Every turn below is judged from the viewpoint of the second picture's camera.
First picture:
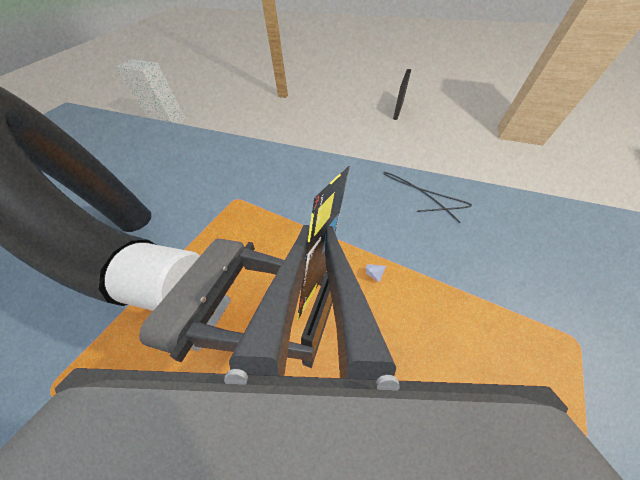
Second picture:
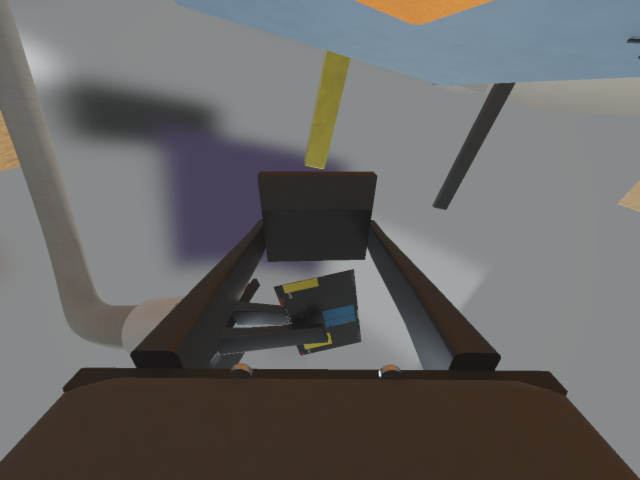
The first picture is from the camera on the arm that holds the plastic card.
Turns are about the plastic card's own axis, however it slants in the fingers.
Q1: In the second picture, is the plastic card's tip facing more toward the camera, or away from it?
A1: Toward
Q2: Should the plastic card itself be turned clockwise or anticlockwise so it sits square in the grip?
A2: Clockwise
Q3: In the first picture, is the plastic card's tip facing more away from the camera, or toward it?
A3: Away
